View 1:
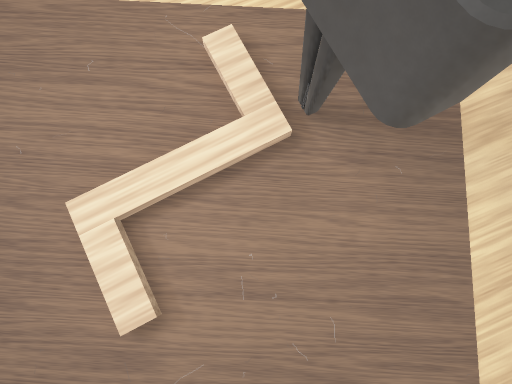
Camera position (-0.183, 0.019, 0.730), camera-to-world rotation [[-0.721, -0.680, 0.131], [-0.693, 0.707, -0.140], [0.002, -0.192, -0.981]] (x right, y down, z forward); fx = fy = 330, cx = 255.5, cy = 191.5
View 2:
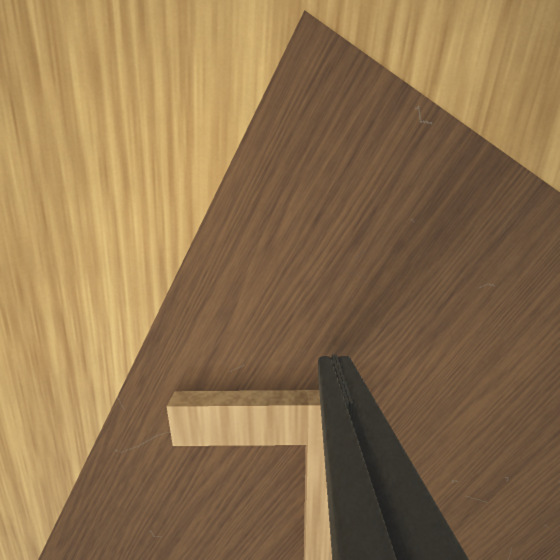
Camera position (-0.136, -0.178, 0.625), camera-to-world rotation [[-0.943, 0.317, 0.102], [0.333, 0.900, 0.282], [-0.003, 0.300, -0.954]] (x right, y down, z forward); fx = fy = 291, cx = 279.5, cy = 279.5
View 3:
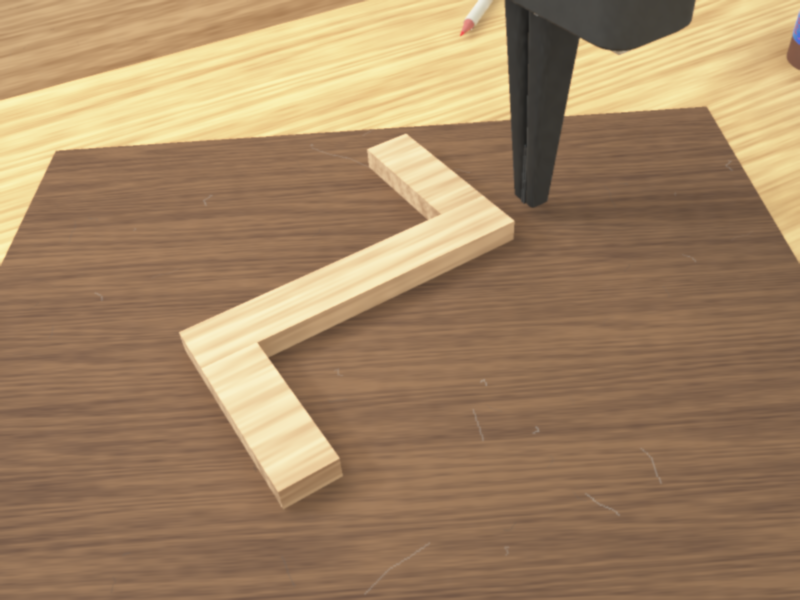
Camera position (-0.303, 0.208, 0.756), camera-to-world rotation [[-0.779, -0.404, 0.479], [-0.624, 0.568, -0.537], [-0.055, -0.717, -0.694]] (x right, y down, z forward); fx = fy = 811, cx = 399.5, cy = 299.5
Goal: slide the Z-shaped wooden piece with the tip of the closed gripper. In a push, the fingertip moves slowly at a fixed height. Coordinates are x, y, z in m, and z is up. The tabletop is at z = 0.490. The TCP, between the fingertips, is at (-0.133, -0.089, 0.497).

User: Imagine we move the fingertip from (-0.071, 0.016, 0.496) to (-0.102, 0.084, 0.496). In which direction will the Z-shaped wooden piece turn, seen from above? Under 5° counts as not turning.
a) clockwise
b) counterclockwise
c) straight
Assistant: b
